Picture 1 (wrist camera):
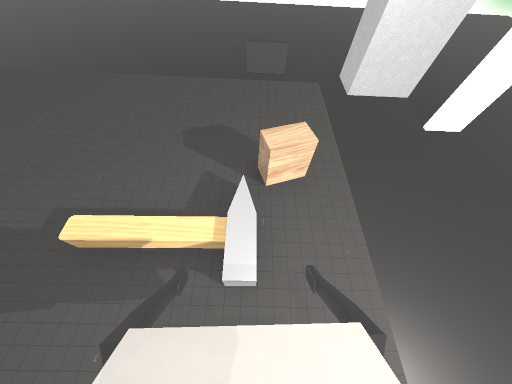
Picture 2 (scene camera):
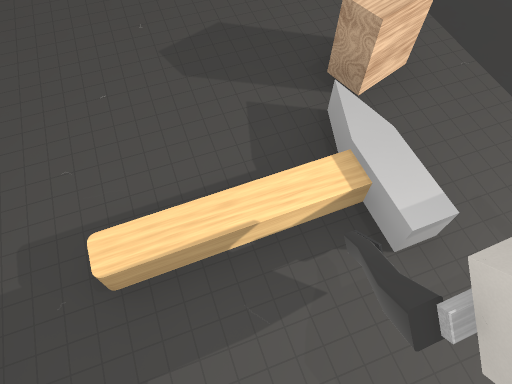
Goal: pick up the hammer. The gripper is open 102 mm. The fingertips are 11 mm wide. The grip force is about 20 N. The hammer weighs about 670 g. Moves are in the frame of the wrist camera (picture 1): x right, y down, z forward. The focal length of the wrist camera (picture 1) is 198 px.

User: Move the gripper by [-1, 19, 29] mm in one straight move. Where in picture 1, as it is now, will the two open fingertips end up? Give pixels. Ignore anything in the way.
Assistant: [196, 279] and [297, 278]

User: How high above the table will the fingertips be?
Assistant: -5 mm

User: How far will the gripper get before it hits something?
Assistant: About 26 mm

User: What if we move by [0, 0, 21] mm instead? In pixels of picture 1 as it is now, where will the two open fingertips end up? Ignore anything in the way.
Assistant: [195, 263] and [300, 262]

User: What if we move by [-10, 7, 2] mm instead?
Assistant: [177, 279] and [293, 277]

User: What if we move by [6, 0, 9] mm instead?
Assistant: [198, 268] and [309, 266]
